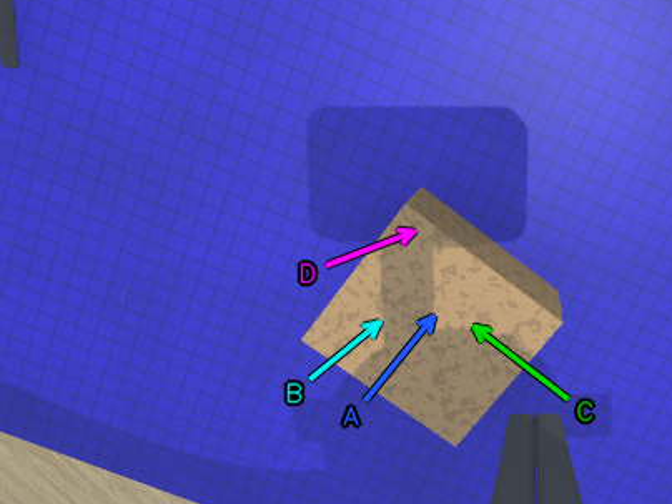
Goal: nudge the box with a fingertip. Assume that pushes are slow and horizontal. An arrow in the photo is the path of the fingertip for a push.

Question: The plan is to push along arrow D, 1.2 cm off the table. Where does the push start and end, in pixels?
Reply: From (327, 264) to (413, 231)

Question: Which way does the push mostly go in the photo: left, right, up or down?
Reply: right

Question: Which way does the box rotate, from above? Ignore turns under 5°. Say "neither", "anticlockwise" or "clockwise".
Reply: clockwise
